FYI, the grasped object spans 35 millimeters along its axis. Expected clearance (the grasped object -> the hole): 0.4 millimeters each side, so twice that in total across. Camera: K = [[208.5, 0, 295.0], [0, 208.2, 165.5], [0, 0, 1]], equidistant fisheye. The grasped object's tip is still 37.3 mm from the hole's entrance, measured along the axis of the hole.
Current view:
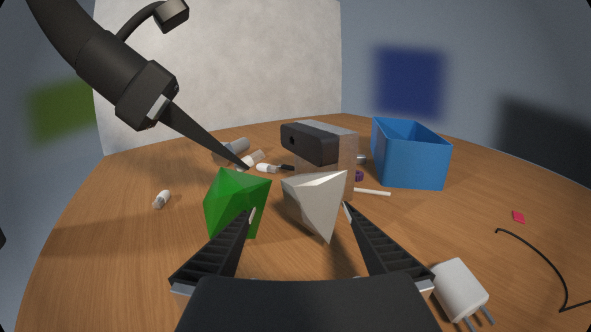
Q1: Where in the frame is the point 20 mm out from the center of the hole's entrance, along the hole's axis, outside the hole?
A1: x=276, y=143

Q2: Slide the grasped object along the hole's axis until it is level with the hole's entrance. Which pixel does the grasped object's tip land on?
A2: x=292, y=148

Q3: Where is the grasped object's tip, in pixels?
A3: x=262, y=153

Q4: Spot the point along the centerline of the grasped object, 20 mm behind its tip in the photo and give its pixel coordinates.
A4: x=247, y=162

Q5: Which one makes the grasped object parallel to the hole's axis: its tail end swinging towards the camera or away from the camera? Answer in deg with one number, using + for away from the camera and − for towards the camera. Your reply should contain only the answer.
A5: 0

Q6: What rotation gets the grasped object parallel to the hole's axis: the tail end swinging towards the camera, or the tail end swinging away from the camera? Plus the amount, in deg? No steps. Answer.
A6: 0°

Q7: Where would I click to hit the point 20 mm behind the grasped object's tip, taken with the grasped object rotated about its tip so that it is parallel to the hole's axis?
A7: x=245, y=156

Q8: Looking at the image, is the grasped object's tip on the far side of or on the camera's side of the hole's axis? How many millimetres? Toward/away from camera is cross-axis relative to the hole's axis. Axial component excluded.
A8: Hard to tell from this view: somewhere between 3.0 mm to the camera's side and 9.0 mm to the far side. I'd look again from closer, or from another side.

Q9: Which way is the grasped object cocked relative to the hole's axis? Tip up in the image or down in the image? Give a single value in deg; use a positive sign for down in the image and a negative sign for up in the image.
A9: -19

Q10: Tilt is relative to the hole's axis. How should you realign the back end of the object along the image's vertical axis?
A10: Tilt it up

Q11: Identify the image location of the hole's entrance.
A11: x=291, y=141

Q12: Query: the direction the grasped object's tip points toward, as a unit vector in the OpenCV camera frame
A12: [0.77, -0.50, 0.39]

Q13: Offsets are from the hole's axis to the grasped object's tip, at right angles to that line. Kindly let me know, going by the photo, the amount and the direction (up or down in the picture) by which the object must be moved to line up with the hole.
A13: Up, 8.2 mm

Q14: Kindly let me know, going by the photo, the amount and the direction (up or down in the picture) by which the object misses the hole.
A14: Down, 8.2 mm

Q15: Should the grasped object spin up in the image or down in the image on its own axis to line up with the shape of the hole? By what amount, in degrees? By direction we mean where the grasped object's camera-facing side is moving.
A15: Unclear from this view: probably between 25° up and 20° down. I'd look again from closer, or from another side.
